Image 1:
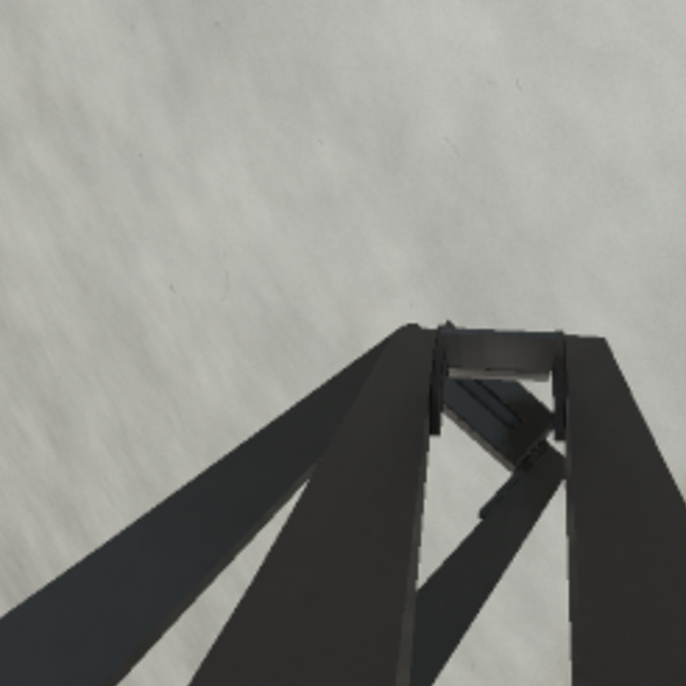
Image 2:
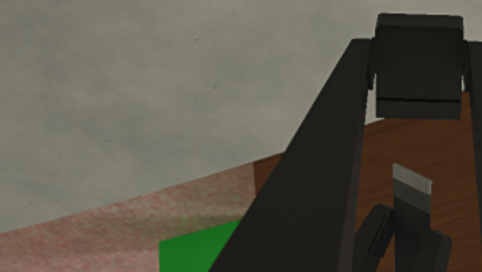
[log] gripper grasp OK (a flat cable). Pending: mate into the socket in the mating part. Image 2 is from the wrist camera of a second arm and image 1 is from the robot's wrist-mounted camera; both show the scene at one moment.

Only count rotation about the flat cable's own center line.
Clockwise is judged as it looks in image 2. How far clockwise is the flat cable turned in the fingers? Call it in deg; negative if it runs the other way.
0

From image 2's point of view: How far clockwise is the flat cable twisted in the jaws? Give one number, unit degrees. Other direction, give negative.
0

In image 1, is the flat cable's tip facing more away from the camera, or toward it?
away
